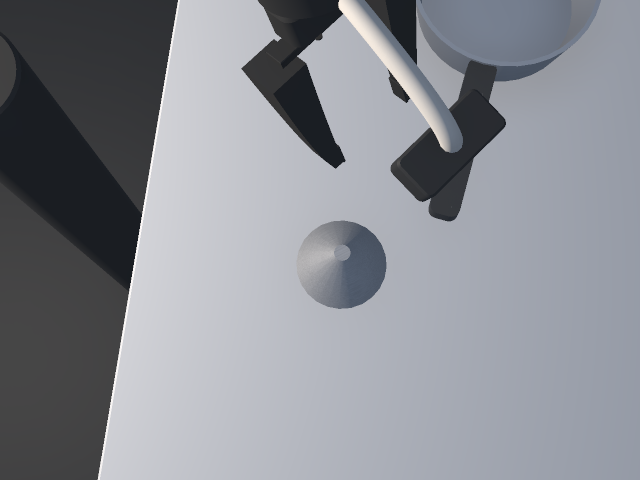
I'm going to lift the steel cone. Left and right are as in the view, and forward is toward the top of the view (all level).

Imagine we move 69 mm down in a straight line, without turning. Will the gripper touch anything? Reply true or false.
true
